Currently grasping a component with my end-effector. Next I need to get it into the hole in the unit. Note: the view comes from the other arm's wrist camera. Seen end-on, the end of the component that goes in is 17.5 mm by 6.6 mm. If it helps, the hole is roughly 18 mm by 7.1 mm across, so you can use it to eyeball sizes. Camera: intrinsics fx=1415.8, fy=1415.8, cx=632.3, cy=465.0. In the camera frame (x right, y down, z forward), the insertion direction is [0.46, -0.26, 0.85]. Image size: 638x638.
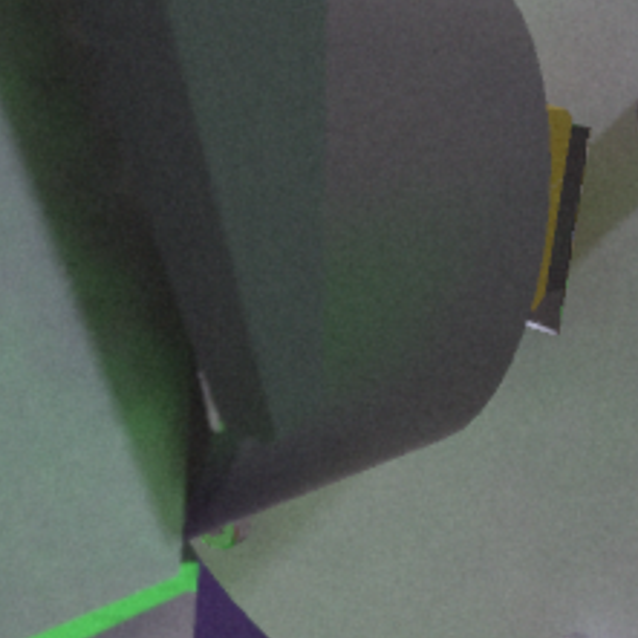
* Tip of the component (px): x=529, y=200
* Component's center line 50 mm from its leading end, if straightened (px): x=77, y=286
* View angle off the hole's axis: 32°
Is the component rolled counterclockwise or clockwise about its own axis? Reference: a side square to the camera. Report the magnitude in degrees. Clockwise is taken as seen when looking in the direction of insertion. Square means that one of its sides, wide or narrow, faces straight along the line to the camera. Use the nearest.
Clockwise, 22°
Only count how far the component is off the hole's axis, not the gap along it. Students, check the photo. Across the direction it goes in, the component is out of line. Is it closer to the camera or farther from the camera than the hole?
Closer
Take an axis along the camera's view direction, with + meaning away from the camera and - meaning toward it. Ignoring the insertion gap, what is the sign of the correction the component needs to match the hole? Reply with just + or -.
+
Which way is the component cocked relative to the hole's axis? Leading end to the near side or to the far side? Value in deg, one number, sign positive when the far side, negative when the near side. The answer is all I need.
-1
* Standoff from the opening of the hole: 1.4 mm
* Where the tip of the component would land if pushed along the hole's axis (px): x=537, y=198
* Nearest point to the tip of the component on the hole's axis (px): x=528, y=225
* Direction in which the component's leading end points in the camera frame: [0.48, -0.25, 0.84]
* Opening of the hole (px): x=537, y=224
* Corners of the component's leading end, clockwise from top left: x=514, y=102, x=572, y=118, x=544, y=295, x=489, y=277
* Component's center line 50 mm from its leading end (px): x=61, y=280
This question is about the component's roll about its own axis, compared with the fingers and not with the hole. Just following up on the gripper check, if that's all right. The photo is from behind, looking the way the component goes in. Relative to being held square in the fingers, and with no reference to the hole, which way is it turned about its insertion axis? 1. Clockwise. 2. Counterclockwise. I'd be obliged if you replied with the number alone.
1
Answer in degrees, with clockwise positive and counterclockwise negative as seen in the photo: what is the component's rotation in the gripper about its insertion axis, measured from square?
+3°
